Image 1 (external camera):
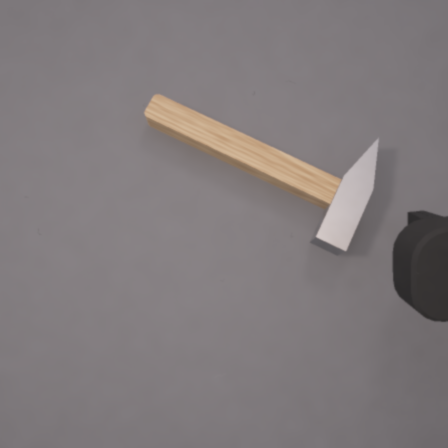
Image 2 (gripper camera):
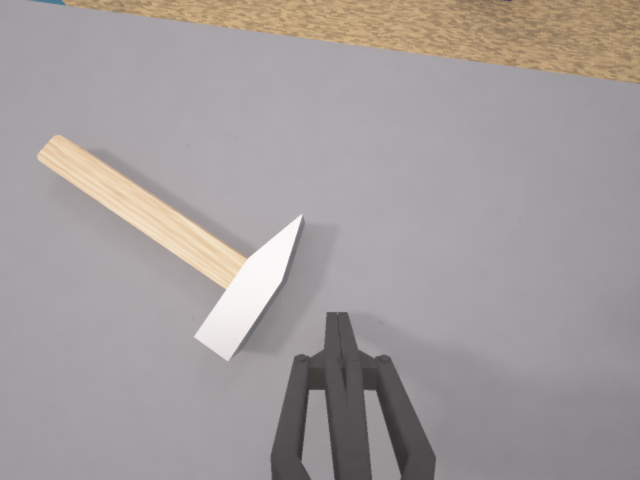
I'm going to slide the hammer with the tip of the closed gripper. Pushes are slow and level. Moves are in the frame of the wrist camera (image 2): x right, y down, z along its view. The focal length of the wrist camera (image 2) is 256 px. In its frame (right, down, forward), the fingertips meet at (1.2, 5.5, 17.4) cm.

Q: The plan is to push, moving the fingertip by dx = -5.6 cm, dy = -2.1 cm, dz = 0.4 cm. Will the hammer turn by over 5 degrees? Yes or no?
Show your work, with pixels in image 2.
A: The push goes from (337, 320) to (256, 288).
In image 2, it goes mostly left.
The center of mass is at (243, 282).
The push's line passes through the center of mass.
Pushing left, through the center of mass, slides it with almost no turn.
Answer: No
